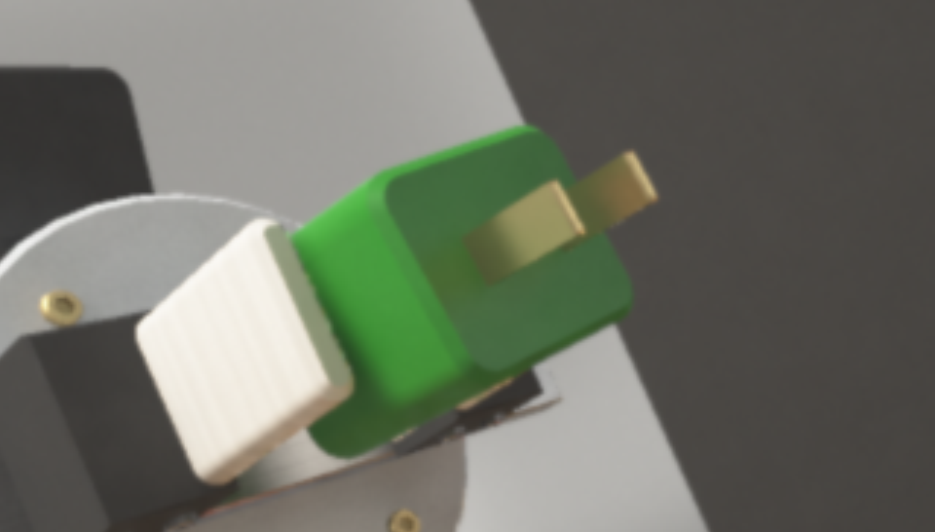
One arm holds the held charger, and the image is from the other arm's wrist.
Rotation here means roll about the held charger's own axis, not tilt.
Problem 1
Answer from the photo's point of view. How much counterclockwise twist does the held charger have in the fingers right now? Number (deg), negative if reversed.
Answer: 9.1
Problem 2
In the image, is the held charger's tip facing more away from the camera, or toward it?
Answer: Toward
